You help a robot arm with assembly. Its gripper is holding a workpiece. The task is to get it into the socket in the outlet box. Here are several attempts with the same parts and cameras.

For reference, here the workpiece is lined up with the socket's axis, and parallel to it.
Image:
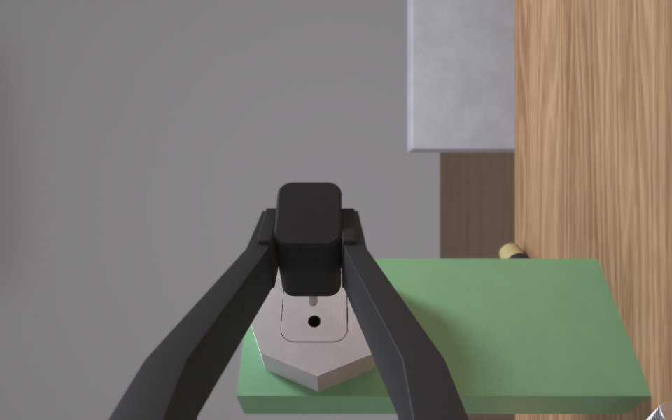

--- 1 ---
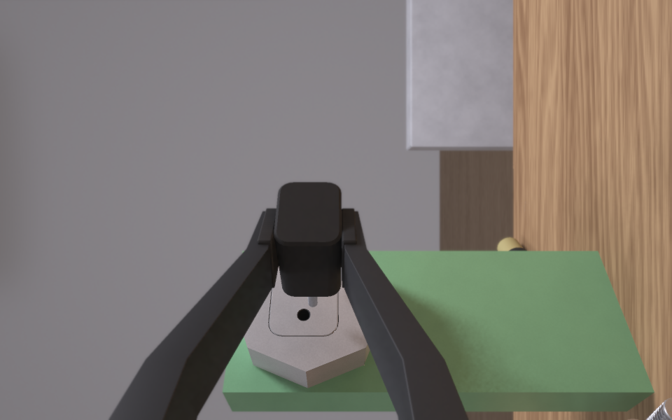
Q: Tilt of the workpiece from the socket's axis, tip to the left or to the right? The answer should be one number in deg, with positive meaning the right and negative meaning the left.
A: 0
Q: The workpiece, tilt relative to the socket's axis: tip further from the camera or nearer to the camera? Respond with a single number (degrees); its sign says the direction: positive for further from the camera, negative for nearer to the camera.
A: -1
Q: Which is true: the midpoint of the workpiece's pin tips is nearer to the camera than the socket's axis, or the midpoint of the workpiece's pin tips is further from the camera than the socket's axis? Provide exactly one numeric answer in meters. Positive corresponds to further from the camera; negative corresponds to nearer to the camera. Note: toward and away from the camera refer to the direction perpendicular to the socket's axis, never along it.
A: 0.0008
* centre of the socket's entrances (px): (304, 297)

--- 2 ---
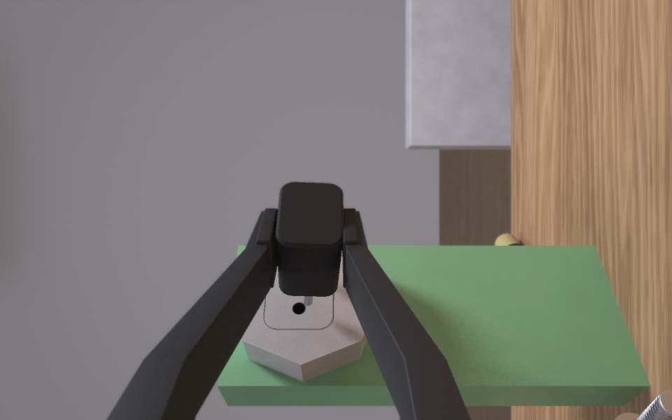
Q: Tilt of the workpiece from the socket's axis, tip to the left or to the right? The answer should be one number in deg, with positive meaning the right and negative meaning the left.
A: -3
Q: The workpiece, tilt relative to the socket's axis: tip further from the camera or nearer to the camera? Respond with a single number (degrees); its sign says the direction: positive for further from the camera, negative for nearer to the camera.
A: 1
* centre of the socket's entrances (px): (300, 290)
